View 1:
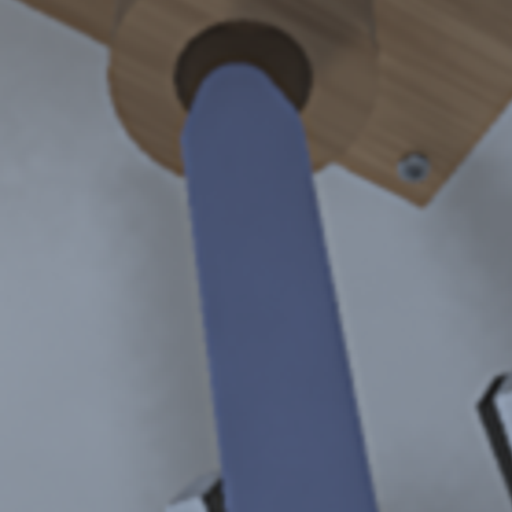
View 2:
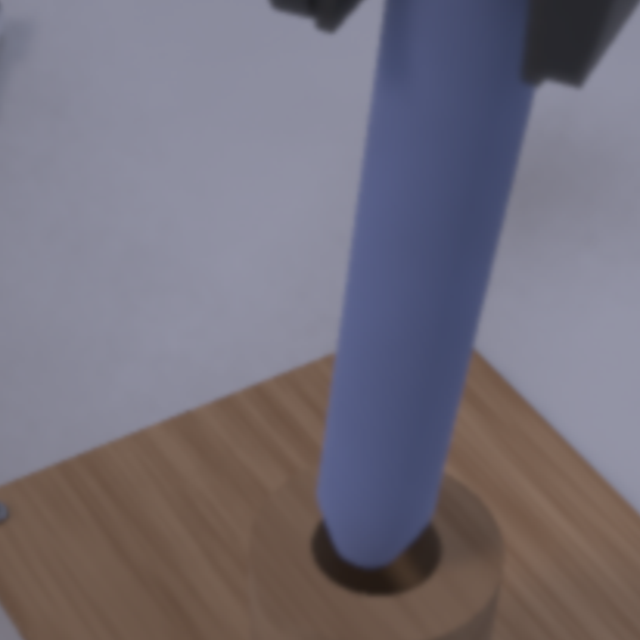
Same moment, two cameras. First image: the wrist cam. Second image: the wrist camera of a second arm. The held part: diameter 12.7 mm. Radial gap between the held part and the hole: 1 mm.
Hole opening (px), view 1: (243, 80)
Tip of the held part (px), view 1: (235, 94)
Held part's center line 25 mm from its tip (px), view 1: (260, 249)
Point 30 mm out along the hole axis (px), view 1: (240, 252)
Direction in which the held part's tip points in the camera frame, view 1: [-0.13, -0.70, 0.70]
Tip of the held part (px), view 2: (368, 538)
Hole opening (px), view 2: (376, 546)
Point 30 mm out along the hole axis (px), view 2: (392, 337)
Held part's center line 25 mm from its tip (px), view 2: (397, 386)
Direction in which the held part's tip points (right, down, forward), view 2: [-0.10, 0.51, 0.86]
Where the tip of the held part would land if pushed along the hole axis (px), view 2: (367, 548)
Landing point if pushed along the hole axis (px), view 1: (235, 85)
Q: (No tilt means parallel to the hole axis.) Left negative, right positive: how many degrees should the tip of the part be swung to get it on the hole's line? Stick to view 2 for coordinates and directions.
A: 4.1°
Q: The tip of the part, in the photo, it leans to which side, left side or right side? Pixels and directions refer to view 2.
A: left
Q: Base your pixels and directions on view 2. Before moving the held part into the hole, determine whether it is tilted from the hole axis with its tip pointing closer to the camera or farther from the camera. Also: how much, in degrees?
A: 6.0° farther
